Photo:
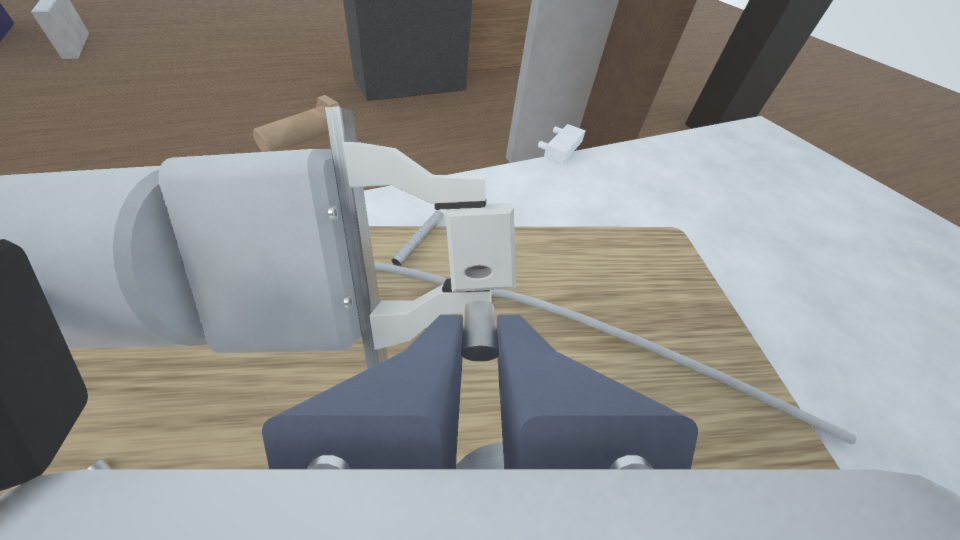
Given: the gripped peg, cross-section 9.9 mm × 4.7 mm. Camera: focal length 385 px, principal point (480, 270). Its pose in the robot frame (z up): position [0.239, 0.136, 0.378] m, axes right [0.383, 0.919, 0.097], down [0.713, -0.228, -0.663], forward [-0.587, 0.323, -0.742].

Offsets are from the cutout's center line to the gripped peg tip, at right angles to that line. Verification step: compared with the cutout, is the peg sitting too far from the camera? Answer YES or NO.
YES
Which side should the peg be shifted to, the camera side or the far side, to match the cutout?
The camera side, 7 mm.
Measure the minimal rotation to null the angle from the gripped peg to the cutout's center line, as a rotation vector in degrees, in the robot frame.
[0, -1, -1]
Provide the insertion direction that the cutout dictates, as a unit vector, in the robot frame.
[-0.77, 0.38, -0.51]
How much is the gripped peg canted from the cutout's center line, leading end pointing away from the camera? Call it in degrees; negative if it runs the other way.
-1
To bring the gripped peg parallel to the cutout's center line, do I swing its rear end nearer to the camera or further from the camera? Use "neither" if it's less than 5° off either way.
neither
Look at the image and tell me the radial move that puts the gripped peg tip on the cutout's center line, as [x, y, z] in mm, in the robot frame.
[-3.5, 0.5, 5.6]
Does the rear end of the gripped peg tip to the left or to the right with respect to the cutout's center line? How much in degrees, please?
1° right
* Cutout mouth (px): (478, 272)
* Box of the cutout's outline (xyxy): [464, 266, 491, 278]
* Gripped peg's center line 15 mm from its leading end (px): (479, 327)
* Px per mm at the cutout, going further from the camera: 2.6
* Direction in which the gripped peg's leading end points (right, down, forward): [-0.01, -0.31, 0.95]
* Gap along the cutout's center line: 17 mm
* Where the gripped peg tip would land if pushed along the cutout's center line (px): (479, 289)
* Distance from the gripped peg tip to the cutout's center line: 7 mm
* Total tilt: 1°
